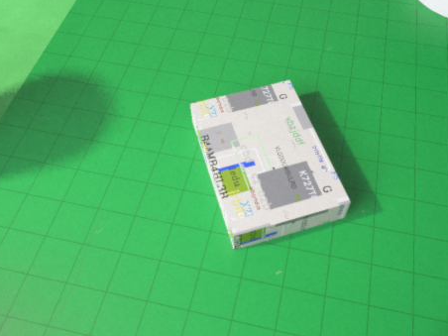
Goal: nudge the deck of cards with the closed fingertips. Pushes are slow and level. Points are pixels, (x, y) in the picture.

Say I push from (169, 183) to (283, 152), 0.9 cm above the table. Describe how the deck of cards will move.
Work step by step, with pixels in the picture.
In the picture, it goes mostly right.
The center of mass is at (264, 158).
The push's line passes through the center of mass.
Pushing right, through the center of mass, slides it with almost no turn.
Answer: It slides along with almost no turn.
